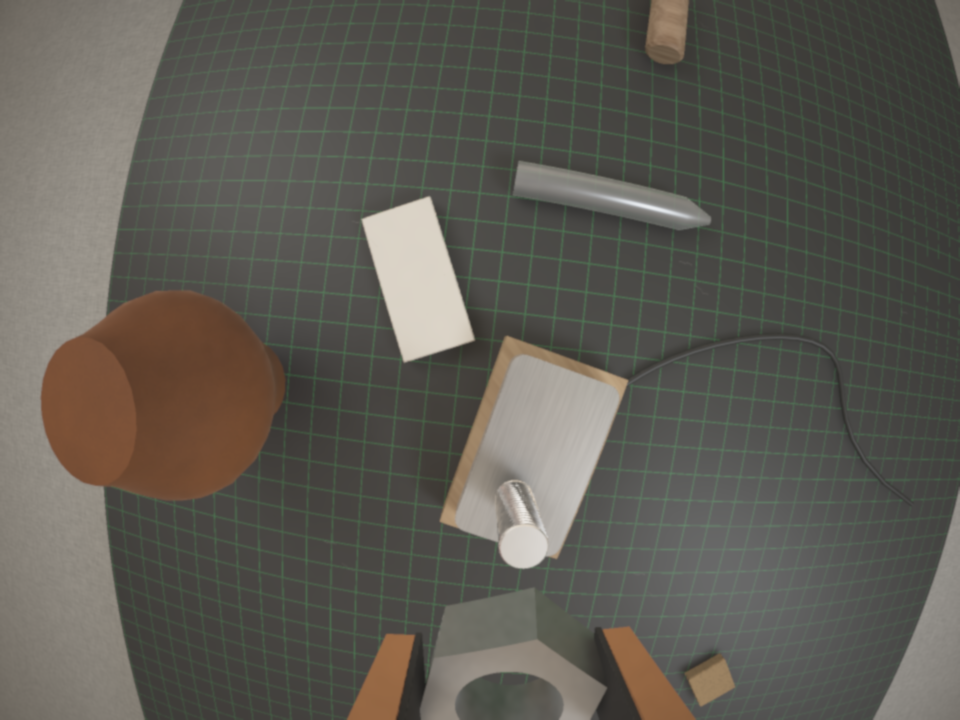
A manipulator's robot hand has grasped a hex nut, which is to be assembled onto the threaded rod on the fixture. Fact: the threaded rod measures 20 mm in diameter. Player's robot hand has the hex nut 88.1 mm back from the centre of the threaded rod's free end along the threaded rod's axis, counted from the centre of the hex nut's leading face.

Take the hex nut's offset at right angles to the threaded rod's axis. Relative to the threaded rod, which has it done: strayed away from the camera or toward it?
toward
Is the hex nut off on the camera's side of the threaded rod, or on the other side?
the camera's side
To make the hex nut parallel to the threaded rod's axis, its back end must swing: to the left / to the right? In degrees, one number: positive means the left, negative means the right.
-4
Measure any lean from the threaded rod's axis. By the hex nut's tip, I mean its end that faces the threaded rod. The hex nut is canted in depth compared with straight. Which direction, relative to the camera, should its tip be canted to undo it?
Away from the camera
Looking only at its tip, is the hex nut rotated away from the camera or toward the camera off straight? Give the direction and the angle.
Toward the camera, 4°
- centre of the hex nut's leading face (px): (510, 653)
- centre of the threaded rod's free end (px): (524, 547)
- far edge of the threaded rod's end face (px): (526, 567)
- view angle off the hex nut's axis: 41°
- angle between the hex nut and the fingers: 7°
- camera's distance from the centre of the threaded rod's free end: 19.7 cm
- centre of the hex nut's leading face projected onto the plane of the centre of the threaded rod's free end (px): (498, 516)
